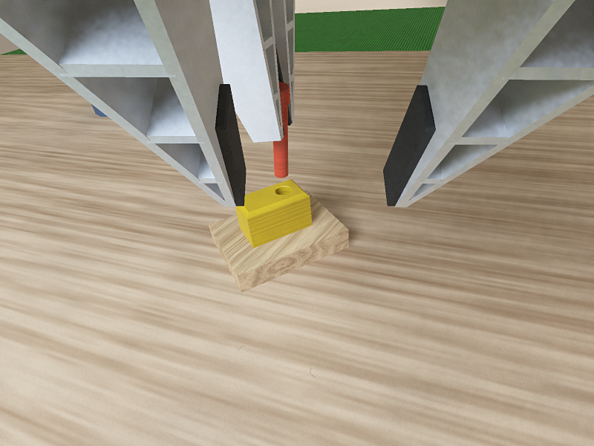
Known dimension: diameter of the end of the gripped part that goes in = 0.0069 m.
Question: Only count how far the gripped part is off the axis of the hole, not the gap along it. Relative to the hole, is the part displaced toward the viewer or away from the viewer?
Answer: Toward the viewer

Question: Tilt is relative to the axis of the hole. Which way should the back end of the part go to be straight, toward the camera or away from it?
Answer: Away from the camera, by 8°.

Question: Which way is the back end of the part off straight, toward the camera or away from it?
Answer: Toward the camera, by 8°.

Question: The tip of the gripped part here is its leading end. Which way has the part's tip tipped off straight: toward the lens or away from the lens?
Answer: Away from the lens, by 8°.

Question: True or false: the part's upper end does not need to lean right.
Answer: true

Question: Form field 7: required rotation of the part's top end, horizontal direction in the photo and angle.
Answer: Left, 5°

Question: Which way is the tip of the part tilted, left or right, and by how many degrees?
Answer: Left, 5 degrees
